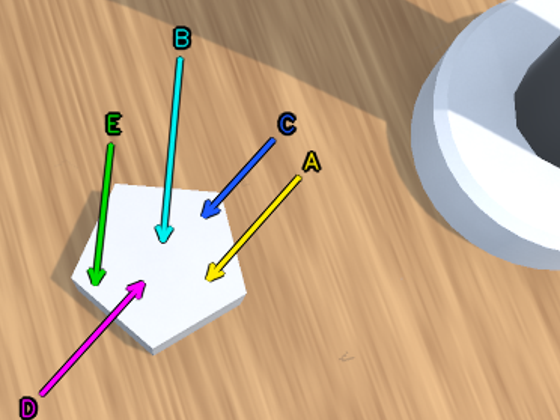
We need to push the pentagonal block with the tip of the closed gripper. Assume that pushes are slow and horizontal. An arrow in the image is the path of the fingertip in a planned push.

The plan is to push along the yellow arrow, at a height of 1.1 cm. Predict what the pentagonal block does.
It slides, and turns clockwise by about 20° (seen from above).
